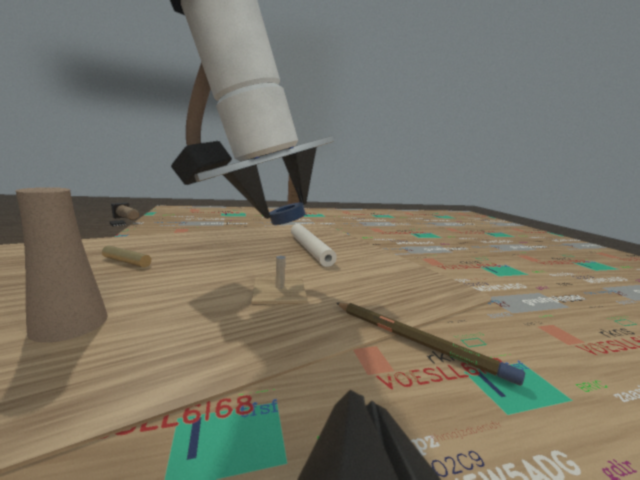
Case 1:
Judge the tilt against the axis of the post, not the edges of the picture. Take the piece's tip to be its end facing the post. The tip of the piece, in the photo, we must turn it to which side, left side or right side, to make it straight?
left
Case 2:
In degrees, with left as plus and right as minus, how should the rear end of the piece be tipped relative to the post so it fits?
-19°
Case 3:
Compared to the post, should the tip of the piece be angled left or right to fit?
Left.
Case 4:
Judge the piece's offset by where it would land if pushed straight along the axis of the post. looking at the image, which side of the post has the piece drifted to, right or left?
right
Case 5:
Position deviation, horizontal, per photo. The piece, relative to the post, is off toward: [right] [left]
Right
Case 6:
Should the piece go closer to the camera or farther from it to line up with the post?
Closer
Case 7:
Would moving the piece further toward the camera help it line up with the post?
Yes
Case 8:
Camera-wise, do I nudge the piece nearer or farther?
nearer
